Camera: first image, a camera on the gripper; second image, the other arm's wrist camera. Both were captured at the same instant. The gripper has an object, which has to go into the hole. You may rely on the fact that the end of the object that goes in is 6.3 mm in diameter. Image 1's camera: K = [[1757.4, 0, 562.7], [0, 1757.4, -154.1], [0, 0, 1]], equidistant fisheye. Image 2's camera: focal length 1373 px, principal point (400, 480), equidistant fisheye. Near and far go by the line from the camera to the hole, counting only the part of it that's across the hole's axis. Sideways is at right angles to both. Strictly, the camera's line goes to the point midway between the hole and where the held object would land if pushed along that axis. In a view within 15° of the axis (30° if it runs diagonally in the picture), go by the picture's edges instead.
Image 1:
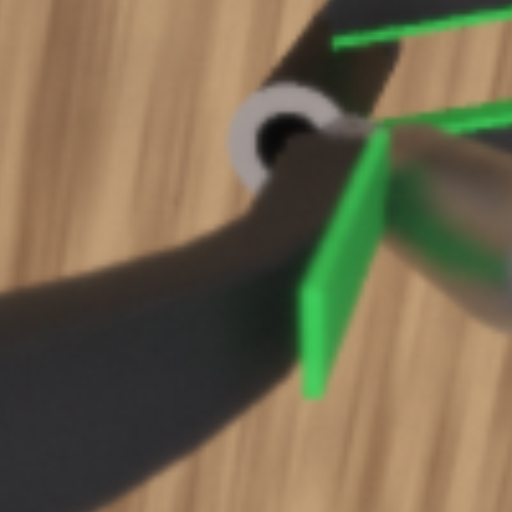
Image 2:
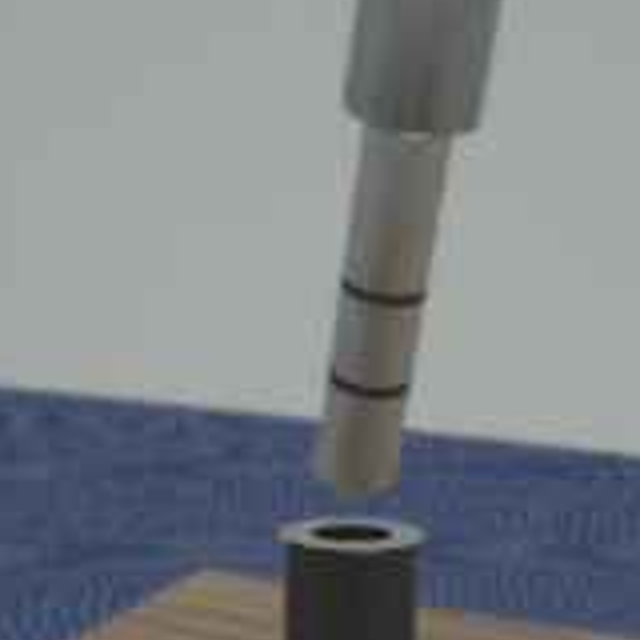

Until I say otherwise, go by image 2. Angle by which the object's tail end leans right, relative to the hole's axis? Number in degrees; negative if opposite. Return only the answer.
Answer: +6

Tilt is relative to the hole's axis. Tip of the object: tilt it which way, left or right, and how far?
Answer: 6° to the right

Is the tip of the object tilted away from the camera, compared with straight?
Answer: Yes

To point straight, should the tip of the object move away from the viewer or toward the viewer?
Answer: toward

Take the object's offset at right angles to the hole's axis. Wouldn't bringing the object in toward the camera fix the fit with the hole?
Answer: No

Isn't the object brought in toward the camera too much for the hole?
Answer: Yes
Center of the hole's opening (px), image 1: (289, 146)
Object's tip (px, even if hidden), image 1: (347, 148)
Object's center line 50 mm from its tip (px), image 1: (476, 223)
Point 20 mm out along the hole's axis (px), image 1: (247, 214)
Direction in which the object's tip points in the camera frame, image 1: [-0.28, 0.07, 0.96]
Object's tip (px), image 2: (353, 480)
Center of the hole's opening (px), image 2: (352, 533)
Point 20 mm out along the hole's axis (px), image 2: (358, 295)
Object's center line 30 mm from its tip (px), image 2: (411, 113)
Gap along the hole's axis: 5.8 mm
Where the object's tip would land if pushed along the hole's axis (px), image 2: (352, 552)
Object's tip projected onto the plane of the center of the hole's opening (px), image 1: (356, 130)
